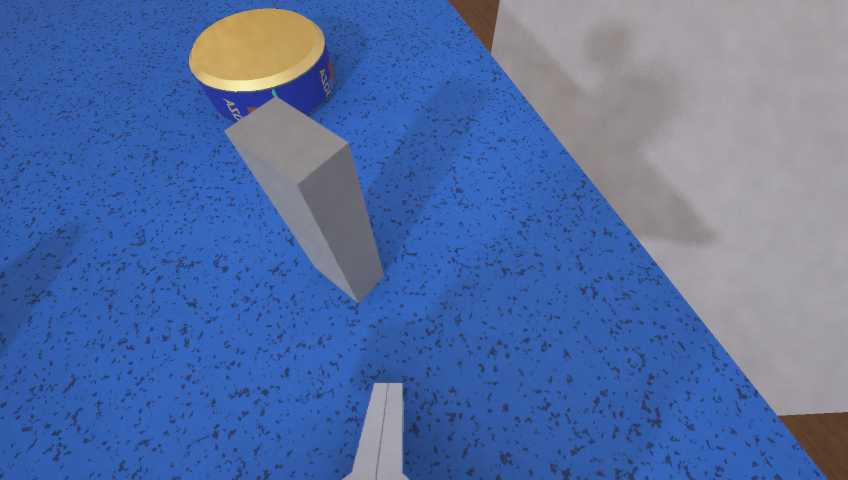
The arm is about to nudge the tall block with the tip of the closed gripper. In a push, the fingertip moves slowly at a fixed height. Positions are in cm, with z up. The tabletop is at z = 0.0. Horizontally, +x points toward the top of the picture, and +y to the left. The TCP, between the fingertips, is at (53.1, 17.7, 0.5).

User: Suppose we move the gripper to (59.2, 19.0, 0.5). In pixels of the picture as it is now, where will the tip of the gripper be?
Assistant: (368, 264)

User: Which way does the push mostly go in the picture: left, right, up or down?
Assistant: up

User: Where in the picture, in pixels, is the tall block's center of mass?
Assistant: (326, 224)

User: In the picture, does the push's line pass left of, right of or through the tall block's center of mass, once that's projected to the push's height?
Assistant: Right of it

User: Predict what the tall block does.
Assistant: It slides, and turns counterclockwise by about 30° (seen from above).

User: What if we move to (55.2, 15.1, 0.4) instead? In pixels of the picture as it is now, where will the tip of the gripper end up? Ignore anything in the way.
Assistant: (447, 345)

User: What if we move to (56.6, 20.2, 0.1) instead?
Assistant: (341, 316)
